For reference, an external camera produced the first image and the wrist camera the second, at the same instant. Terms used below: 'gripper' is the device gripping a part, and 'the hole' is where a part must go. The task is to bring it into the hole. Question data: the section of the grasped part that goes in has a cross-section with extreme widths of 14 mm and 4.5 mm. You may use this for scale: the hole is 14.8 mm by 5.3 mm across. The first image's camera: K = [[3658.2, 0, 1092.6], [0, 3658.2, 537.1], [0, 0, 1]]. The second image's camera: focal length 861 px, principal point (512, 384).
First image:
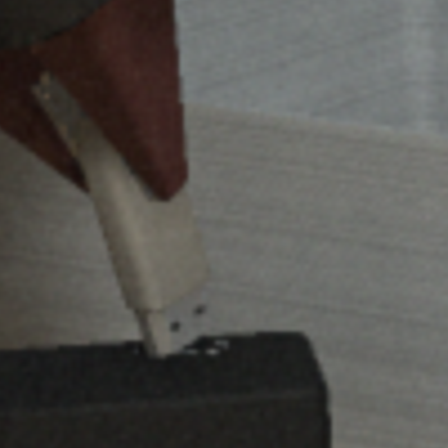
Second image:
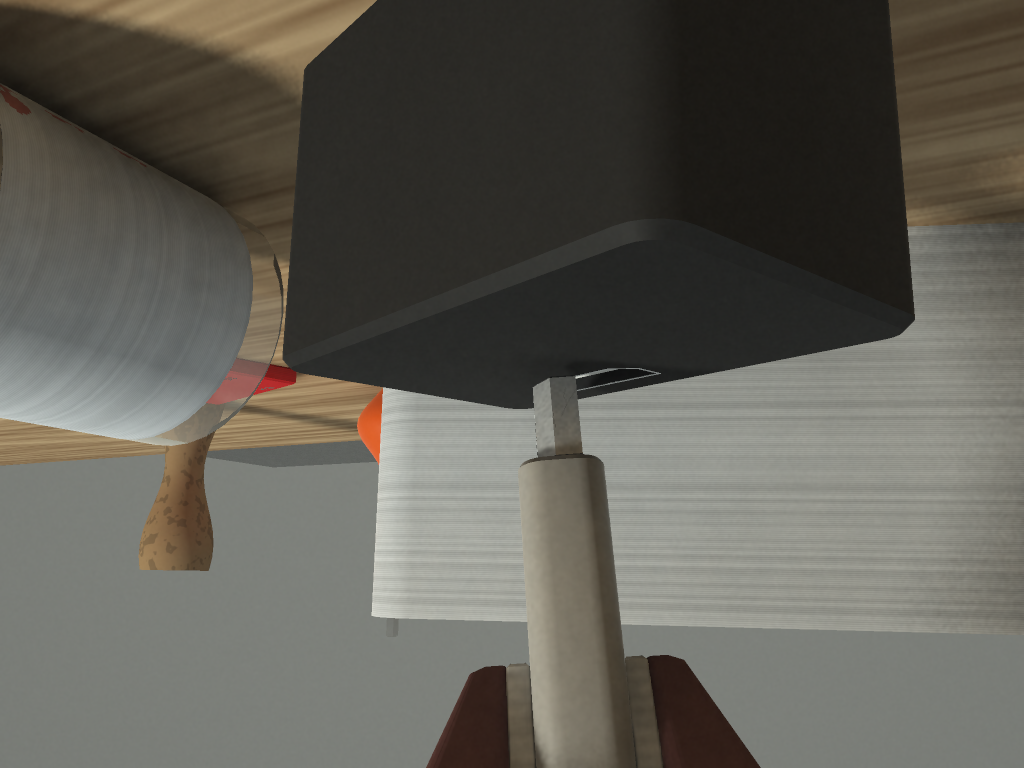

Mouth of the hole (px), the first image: (182, 349)
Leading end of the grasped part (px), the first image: (184, 339)
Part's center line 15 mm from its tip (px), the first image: (160, 261)
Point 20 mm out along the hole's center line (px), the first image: (175, 238)
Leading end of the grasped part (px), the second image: (553, 402)
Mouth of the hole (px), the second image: (593, 379)
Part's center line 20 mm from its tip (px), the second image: (568, 582)
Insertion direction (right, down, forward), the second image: [0.02, -0.98, 0.21]
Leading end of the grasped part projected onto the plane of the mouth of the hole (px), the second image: (554, 371)
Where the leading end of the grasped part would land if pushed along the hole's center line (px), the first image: (186, 358)
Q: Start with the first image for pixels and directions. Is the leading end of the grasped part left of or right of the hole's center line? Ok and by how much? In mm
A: 0.5 mm right
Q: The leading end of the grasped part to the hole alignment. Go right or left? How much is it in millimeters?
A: 0.5 mm left
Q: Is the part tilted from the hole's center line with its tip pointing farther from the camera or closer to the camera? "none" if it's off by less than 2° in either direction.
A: Farther
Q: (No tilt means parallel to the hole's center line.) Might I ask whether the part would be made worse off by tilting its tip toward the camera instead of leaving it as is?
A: No
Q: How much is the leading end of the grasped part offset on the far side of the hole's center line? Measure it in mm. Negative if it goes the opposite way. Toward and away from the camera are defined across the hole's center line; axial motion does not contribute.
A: -6.0
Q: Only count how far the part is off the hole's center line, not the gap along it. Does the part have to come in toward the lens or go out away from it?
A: out
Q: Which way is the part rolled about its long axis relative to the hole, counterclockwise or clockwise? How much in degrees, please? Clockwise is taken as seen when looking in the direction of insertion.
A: 42° counterclockwise
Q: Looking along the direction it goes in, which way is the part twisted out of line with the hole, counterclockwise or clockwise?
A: It's twisted 42° counterclockwise out of line.
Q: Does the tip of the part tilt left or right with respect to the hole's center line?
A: Right
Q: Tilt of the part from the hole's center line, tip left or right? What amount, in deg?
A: 12° right
